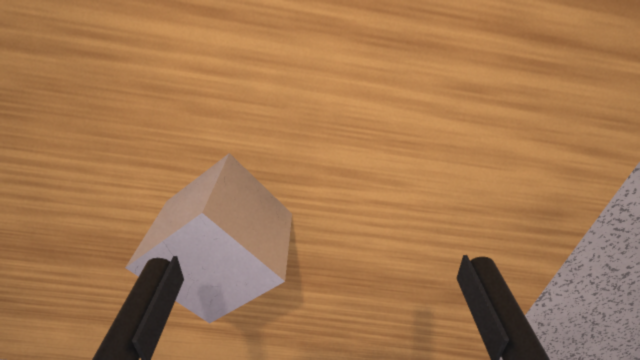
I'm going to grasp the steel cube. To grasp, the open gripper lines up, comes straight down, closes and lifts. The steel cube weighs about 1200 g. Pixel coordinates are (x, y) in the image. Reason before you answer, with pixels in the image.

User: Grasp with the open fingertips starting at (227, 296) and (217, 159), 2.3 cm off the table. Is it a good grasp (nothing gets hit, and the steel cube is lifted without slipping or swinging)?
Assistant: Way in: clear.
The fingers overlap it by 3.0 cm from their tips.
Width at the pads: 7.5 cm
Once gripped, the pads press on it head-on.
Weight: about 1200 g
Center of mass: (219, 237), 0.3 cm horizontally from the middle of where it's gripped
The pads can hold that.
Answer: Yes
